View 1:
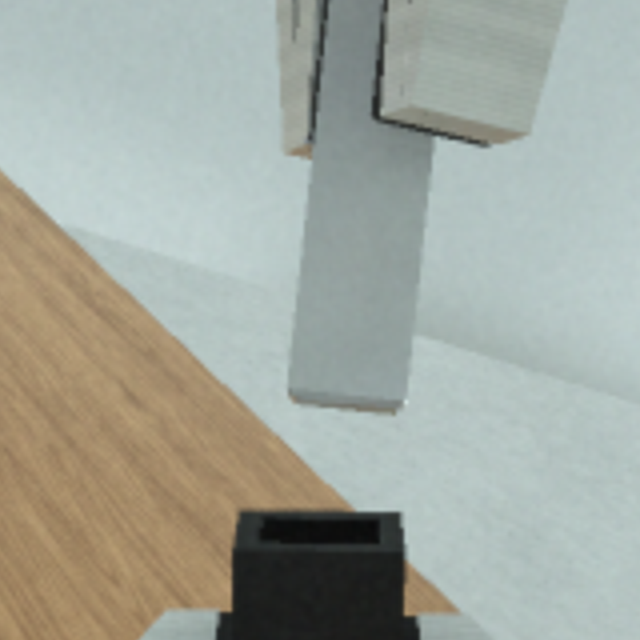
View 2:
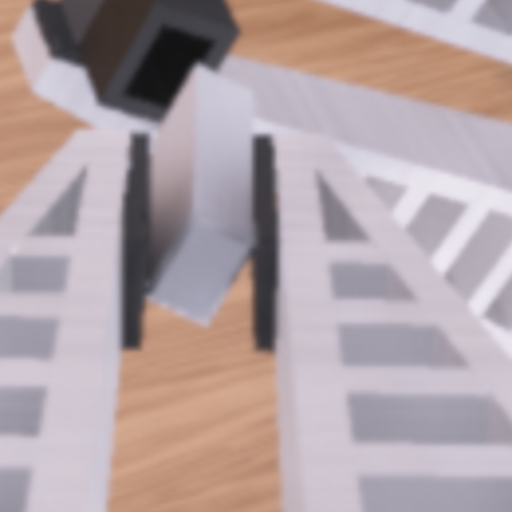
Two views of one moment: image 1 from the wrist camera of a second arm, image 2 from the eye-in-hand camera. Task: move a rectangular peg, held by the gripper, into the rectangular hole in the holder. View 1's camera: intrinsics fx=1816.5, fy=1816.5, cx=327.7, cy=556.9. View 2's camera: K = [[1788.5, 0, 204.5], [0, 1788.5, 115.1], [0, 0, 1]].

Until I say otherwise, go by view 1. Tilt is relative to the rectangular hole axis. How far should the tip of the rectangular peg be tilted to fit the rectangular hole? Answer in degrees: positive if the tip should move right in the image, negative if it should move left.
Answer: +5.2°
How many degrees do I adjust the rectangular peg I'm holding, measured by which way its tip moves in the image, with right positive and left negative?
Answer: 5.2°
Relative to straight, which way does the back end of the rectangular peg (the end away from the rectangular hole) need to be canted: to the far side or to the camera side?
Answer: Camera side
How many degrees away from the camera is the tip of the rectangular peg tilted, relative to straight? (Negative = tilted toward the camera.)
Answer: -19.6°
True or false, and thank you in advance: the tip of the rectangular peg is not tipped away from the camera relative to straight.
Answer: True
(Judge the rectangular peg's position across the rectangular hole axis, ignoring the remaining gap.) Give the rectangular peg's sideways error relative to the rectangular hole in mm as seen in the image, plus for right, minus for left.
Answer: +2 mm
